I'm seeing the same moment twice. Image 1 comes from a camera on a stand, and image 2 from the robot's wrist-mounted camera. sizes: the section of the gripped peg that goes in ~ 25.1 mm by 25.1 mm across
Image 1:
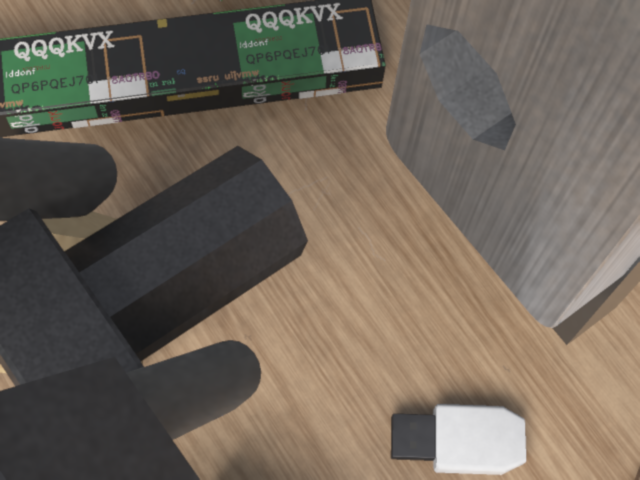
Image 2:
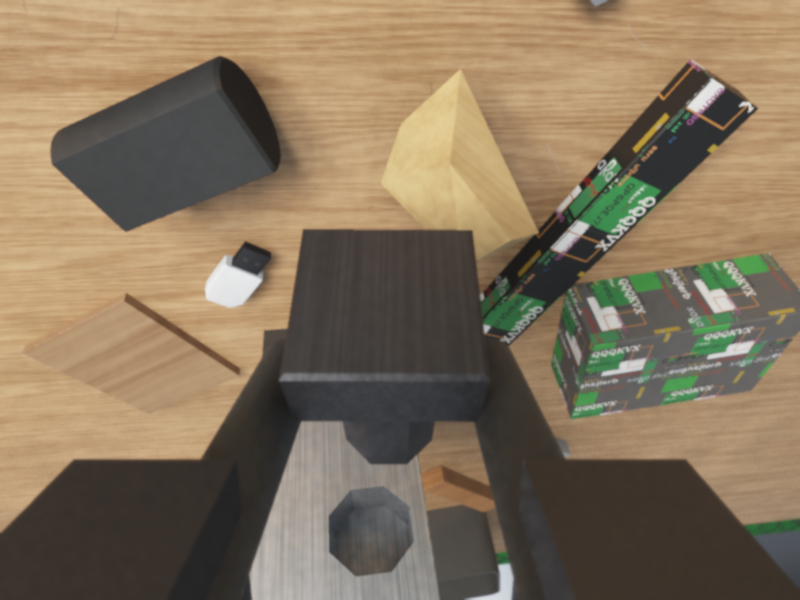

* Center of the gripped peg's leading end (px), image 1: (269, 201)
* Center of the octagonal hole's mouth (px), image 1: (465, 87)
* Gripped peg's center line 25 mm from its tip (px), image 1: (170, 264)
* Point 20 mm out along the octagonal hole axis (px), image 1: (389, 138)
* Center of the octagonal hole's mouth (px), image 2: (370, 528)
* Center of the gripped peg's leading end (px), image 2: (389, 422)
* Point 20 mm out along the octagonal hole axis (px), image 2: (367, 508)
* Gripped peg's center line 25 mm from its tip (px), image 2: (388, 383)
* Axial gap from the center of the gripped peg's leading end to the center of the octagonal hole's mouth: 0.0435 m
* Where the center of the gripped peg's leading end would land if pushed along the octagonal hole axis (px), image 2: (391, 479)
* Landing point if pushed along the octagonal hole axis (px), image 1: (429, 95)

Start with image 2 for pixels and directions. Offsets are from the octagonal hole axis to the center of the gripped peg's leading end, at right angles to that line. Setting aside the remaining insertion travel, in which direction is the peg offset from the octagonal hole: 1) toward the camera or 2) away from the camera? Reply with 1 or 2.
2

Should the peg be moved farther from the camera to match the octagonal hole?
No

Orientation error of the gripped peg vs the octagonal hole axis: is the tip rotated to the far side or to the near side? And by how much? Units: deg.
4° to the far side

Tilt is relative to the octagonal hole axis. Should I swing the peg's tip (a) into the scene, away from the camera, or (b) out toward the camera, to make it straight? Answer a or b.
b

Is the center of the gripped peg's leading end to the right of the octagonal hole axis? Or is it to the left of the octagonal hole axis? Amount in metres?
0.0084 m right

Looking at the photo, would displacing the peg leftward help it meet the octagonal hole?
Yes

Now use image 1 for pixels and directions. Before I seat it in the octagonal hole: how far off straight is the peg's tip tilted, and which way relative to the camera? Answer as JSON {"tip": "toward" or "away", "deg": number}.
{"tip": "away", "deg": 4}

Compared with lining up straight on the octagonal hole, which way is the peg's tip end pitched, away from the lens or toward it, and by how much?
Away from the lens, 4°
